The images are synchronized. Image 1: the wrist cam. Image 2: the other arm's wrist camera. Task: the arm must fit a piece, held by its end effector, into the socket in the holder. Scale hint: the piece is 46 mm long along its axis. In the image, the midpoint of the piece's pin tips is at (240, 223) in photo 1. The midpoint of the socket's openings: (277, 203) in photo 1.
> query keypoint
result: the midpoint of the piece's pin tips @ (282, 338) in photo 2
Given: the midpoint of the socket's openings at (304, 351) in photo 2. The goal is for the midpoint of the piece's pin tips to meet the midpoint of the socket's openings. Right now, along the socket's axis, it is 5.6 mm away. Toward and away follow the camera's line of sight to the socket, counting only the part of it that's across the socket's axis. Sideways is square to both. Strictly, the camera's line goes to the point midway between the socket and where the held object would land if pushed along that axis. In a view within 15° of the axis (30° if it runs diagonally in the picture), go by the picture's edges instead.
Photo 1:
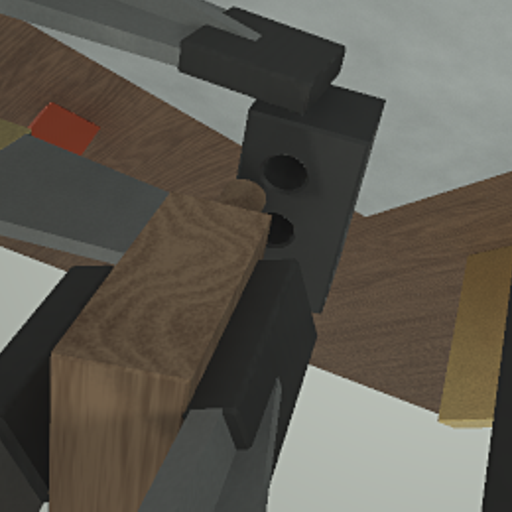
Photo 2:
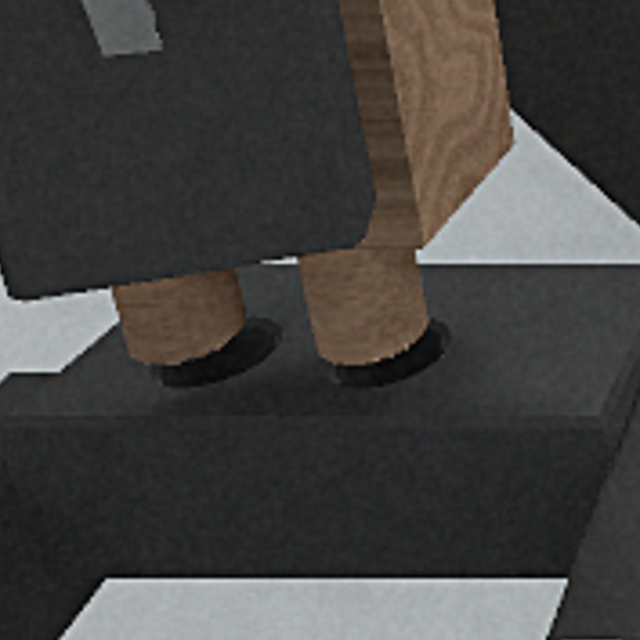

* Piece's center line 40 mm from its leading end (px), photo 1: (136, 410)
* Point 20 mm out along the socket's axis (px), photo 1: (240, 275)
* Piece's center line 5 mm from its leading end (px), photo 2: (271, 289)
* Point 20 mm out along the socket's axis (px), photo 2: (257, 162)
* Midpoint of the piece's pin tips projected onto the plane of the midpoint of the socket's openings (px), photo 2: (296, 389)
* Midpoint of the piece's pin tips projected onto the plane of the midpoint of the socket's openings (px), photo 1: (250, 205)
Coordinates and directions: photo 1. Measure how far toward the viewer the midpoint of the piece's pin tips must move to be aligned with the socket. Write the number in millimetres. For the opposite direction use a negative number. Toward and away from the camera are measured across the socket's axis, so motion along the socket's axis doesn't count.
3.5
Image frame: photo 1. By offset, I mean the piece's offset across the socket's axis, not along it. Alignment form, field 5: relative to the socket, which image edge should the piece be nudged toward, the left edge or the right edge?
Right edge
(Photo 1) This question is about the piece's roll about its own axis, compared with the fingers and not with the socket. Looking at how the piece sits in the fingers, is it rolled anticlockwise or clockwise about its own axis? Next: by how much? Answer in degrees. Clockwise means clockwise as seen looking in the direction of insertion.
Clockwise, 20.5 deg
